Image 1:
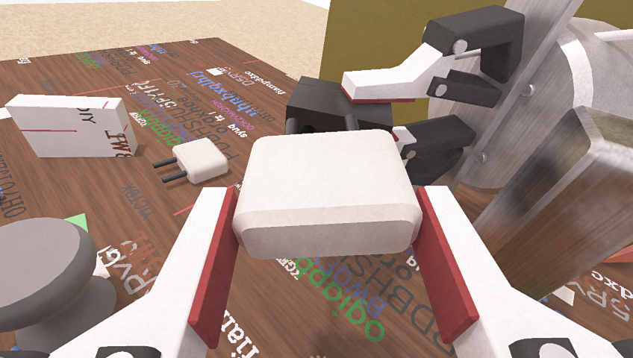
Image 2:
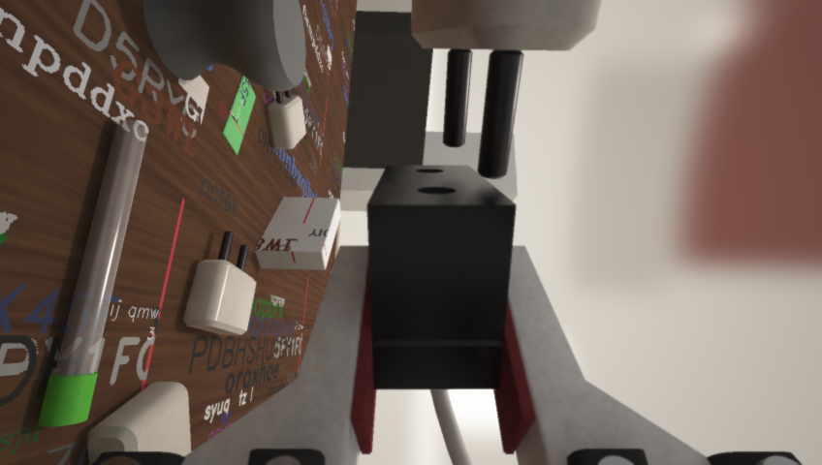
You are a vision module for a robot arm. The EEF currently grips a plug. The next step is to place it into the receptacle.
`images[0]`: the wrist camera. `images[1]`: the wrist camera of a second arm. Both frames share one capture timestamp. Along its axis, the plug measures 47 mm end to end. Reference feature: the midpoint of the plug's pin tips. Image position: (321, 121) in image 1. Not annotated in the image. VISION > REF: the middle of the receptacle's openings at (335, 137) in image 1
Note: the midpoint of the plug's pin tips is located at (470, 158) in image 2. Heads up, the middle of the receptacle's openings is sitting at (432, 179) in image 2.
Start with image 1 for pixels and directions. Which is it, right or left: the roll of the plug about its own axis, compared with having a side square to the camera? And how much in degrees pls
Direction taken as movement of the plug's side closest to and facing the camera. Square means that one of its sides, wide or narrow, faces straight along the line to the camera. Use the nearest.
Left, 1 deg
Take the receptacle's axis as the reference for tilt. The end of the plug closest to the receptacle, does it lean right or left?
It leans left.
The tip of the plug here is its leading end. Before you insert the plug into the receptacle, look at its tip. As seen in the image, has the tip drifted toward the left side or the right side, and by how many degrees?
The left side, 9 degrees
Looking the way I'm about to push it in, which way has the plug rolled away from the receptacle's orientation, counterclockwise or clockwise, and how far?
Counterclockwise, 12°.
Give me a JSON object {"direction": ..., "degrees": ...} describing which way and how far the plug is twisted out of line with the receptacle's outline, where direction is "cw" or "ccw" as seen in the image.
{"direction": "ccw", "degrees": 12}
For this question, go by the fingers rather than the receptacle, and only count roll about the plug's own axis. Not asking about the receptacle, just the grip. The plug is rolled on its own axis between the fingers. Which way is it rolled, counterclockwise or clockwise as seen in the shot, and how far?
Counterclockwise, 5°
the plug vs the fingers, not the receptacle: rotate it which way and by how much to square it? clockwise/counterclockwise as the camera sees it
clockwise, 5°
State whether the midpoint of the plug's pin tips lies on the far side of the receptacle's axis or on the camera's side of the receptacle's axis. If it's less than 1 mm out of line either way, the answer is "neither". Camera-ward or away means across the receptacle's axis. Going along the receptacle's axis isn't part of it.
Camera's side
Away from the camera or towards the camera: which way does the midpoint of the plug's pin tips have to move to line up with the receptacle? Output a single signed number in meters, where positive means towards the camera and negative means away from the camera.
-0.0066
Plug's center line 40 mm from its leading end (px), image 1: (325, 214)
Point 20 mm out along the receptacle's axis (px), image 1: (328, 173)
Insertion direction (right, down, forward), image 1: [0.15, -0.66, 0.74]
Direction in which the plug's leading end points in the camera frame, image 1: [-0.01, -0.67, 0.74]
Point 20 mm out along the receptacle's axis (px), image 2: (435, 41)
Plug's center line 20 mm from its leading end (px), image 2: (482, 26)
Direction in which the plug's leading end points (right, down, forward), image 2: [-0.01, 0.89, 0.46]
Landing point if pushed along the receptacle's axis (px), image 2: (469, 173)
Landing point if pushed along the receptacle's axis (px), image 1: (322, 116)
